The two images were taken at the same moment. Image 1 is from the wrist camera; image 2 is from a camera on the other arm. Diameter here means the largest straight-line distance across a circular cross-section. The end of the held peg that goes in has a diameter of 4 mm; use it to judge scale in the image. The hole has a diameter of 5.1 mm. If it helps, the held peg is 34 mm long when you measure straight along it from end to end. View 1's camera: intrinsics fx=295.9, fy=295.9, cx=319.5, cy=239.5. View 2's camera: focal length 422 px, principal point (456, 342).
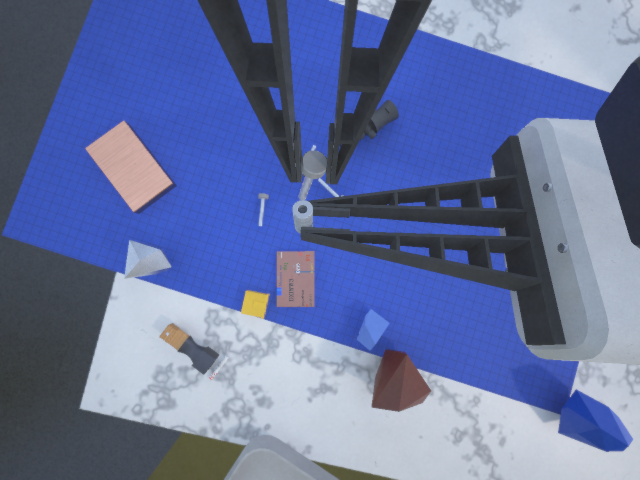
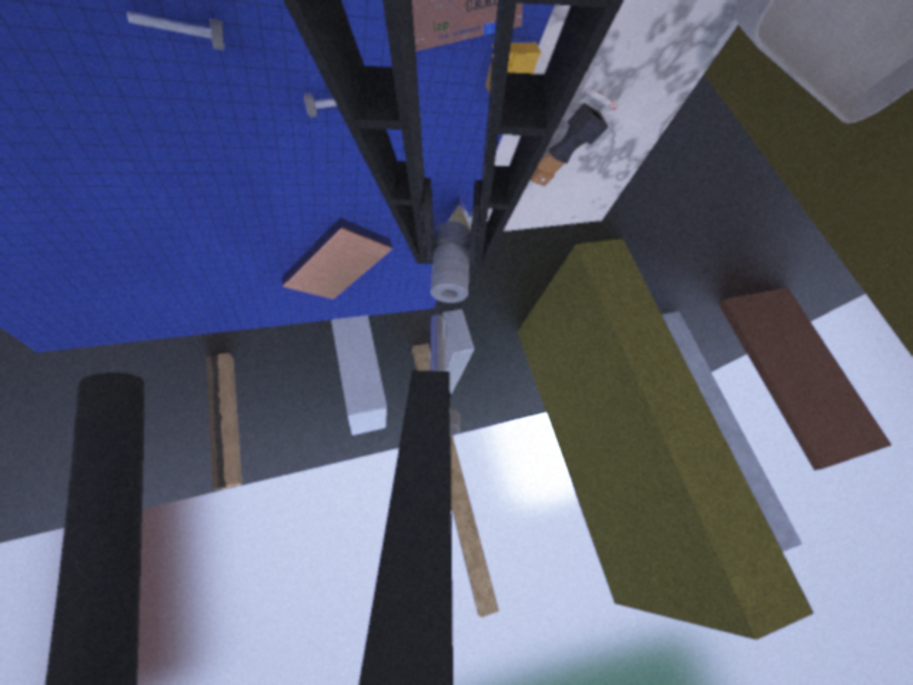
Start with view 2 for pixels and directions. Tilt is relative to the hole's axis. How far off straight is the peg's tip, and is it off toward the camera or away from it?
11.3°, away from the camera
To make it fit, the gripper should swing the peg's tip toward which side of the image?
Right
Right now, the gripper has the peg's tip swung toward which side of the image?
Left
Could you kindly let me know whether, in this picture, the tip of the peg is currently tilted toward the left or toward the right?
The tip is tilted toward the left.
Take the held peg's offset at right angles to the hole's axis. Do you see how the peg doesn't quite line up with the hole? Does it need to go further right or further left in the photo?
It needs to go further right.
